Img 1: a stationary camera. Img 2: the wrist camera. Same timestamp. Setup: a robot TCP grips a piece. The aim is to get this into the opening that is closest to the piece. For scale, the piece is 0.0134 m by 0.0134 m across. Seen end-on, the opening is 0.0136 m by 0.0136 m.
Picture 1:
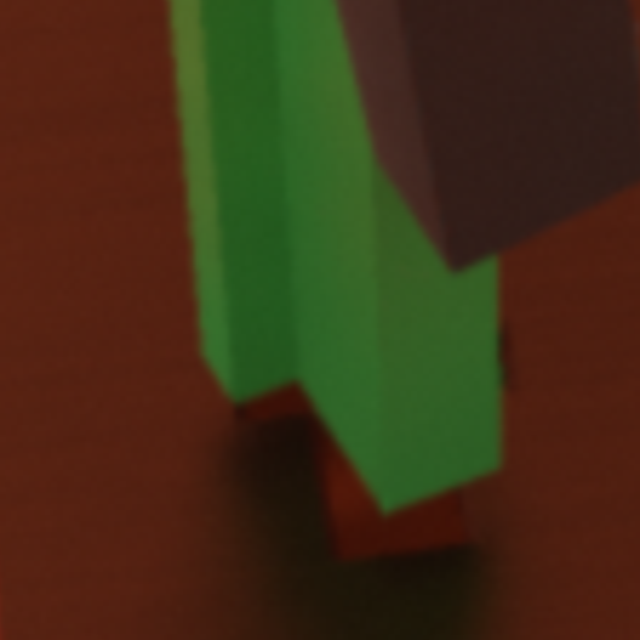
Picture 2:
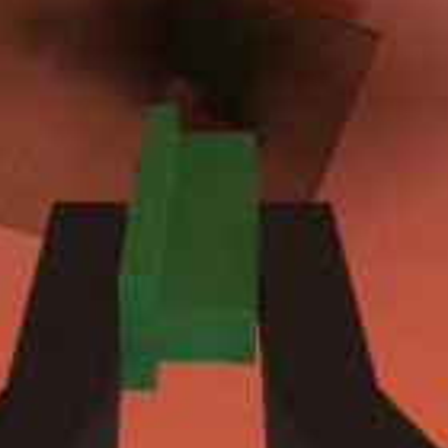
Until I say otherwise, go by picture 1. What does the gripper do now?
Roll the piece 18° clockwise, as seen from its back end. Then guide it straight in.
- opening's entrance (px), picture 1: (385, 440)
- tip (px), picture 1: (381, 398)
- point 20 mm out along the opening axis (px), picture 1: (372, 164)
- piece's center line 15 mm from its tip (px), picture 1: (373, 189)
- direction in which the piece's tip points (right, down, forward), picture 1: [0.02, 0.56, 0.83]
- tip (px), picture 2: (203, 155)
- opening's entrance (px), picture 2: (204, 143)
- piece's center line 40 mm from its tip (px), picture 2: (189, 320)
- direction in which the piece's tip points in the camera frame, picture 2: [0.04, -0.41, 0.91]
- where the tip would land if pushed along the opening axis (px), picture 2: (204, 144)
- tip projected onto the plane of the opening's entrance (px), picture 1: (384, 440)
